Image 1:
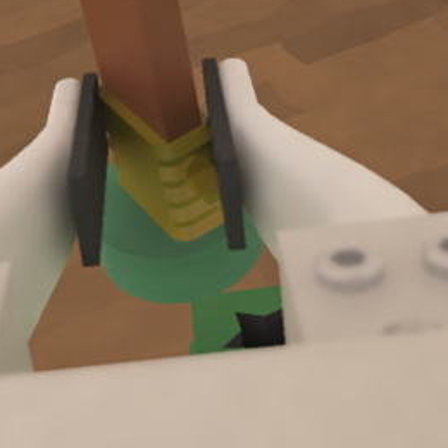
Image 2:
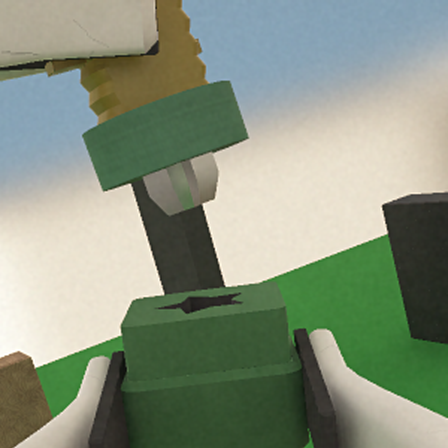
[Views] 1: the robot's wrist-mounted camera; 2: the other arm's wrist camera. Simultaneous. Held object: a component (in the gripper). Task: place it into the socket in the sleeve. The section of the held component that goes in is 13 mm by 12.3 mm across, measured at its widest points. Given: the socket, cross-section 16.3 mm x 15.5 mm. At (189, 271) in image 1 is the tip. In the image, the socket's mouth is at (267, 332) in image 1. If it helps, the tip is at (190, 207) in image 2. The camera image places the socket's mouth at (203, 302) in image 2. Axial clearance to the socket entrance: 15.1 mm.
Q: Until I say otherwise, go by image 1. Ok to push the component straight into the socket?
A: Not yet. Tilt the component's tail end 3° right and 12° away from the camera, pivoting on its tip. Roll it 29° clockwise, as seen from its tail end. Shift the component 0.012 m right. Then slide it straight in.
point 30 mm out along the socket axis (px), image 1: (250, 183)
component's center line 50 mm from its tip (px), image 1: (132, 24)
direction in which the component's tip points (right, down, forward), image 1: [0.19, 0.76, 0.62]
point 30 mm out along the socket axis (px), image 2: (179, 119)
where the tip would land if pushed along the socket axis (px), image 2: (201, 290)
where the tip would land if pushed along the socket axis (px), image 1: (199, 342)

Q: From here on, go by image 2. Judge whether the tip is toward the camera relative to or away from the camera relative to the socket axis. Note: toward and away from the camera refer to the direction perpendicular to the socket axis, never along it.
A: away
